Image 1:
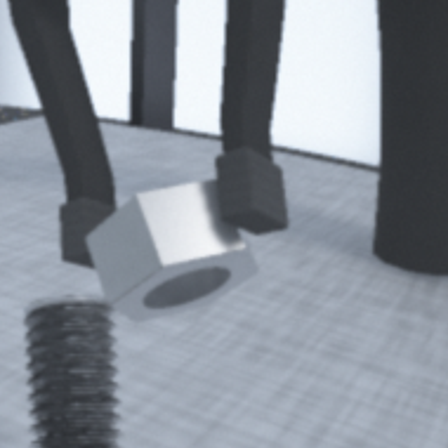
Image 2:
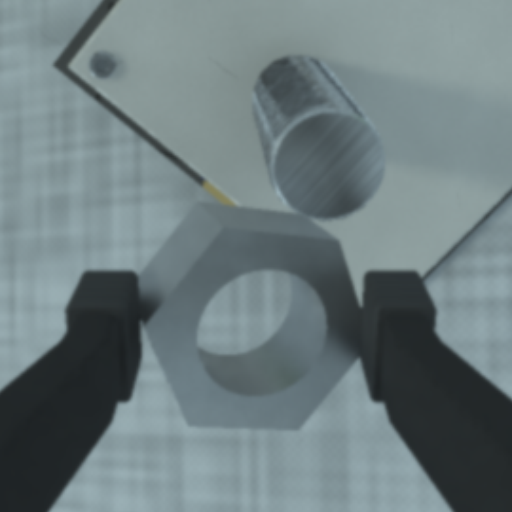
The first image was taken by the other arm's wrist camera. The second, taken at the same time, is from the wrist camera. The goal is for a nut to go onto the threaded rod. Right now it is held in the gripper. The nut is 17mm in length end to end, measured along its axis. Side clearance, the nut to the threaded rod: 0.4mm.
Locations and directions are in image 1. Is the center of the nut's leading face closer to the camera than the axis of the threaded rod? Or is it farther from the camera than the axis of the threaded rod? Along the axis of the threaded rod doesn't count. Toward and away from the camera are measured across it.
Farther

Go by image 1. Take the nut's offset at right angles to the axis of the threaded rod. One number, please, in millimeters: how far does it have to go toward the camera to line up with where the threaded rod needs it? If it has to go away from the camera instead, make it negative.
+8 mm

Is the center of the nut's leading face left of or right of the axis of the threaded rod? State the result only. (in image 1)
Right

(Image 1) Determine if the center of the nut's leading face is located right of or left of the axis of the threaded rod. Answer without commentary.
Right

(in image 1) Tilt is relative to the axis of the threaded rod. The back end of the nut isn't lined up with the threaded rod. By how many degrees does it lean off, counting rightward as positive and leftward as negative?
-13°

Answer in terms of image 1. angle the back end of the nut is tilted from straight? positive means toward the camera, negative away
-5°
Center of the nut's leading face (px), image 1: [187, 288]
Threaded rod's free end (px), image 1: [68, 306]
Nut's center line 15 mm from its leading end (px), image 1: [165, 229]
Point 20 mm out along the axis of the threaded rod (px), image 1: [62, 217]
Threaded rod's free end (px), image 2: [328, 166]
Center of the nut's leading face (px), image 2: [233, 298]
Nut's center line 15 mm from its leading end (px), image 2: [259, 329]
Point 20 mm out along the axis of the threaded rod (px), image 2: [346, 204]
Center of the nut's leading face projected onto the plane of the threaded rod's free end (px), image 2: [233, 289]
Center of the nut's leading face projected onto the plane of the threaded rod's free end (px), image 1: [188, 306]

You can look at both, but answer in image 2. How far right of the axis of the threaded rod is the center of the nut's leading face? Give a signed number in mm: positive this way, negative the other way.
-21

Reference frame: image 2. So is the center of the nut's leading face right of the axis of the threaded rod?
No

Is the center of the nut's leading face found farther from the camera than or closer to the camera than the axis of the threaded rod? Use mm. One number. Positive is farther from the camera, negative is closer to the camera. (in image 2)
17

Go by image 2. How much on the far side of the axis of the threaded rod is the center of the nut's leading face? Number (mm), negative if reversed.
17
